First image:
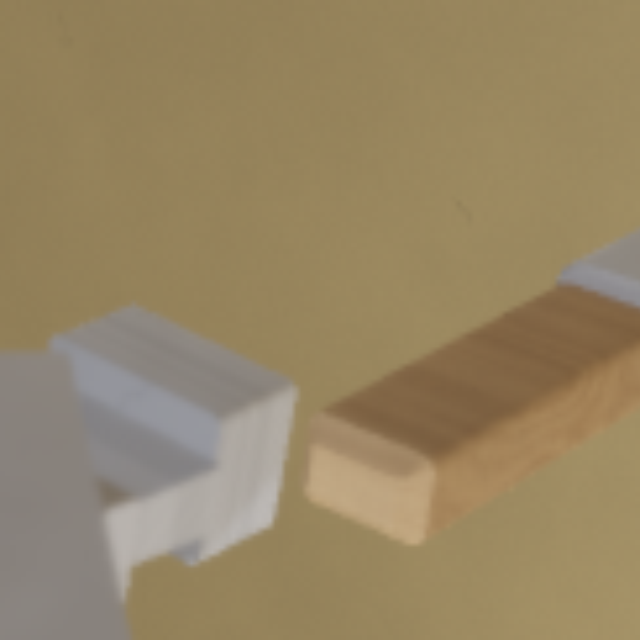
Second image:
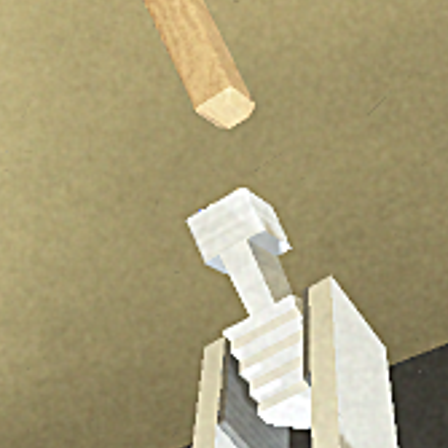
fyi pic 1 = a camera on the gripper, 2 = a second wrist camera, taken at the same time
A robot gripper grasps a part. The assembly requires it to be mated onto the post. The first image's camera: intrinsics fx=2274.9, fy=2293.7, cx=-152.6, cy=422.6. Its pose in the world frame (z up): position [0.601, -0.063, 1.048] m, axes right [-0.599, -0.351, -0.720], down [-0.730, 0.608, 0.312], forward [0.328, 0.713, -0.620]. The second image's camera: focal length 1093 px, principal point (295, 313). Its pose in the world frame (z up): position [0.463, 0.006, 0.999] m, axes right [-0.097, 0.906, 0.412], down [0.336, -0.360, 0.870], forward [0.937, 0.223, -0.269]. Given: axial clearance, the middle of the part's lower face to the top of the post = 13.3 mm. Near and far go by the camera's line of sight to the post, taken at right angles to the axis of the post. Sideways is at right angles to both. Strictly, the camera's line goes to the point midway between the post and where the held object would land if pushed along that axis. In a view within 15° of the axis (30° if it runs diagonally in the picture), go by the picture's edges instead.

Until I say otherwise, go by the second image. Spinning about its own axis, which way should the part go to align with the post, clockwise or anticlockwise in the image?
It should go anticlockwise.

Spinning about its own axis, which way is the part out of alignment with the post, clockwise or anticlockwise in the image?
It's out clockwise.

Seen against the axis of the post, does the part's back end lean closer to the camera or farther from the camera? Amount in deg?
1 degree farther

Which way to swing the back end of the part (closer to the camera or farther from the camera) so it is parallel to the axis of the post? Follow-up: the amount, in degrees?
1 degree closer

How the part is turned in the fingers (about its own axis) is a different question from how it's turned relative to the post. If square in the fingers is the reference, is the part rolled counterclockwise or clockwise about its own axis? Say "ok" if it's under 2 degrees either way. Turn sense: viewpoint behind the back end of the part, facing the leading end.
Clockwise

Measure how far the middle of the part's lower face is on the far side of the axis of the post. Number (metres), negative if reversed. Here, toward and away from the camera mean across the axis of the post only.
0.0073
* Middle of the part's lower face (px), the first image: (201, 412)
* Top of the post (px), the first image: (352, 486)
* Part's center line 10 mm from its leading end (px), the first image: (111, 455)
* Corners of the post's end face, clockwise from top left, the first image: (310, 438), (403, 478), (395, 534), (303, 493)
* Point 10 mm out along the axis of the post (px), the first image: (273, 530)
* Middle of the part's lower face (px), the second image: (229, 212)
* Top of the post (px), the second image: (229, 116)
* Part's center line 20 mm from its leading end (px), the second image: (274, 311)
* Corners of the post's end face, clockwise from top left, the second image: (208, 116), (231, 101), (250, 115), (228, 130)
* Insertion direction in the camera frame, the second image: [-0.41, -0.87, 0.27]
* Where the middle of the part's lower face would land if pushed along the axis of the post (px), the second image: (200, 150)
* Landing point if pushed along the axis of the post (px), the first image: (310, 358)
